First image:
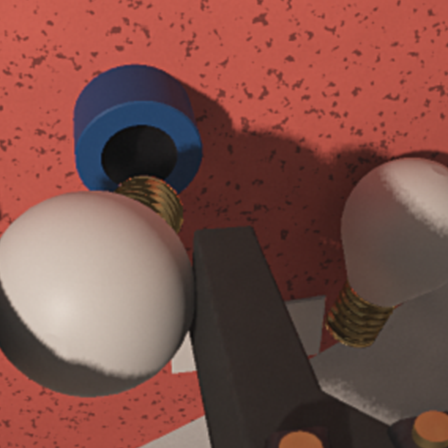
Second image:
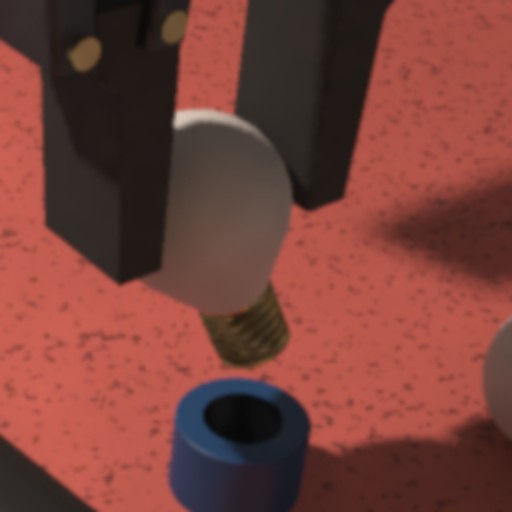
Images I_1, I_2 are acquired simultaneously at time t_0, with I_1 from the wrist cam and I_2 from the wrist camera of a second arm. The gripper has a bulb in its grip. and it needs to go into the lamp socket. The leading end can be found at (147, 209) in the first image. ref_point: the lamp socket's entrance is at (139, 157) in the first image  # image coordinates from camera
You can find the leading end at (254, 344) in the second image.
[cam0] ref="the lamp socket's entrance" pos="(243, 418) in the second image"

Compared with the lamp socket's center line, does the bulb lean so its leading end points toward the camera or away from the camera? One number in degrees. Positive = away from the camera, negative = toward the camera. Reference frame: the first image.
15

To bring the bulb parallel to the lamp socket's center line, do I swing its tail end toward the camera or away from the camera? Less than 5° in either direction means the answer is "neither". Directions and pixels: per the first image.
Away

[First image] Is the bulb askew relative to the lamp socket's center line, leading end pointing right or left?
Right

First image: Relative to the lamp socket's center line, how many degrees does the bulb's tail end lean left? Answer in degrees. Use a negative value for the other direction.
19

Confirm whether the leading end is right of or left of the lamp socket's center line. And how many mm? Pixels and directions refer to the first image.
0 mm

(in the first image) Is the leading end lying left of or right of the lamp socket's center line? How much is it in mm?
0 mm

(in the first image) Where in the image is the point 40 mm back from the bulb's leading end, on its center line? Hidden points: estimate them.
(71, 320)

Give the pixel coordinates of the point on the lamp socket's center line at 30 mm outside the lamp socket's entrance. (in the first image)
(155, 253)

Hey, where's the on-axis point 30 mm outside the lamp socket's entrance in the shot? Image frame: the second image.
(262, 284)

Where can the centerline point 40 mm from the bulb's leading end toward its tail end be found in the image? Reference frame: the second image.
(181, 168)

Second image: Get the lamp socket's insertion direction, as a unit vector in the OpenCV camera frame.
[-0.01, 0.75, 0.67]

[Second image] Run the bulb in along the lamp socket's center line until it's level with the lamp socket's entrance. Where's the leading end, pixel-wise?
(243, 418)

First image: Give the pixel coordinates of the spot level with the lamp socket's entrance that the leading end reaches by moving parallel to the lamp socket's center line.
(139, 158)
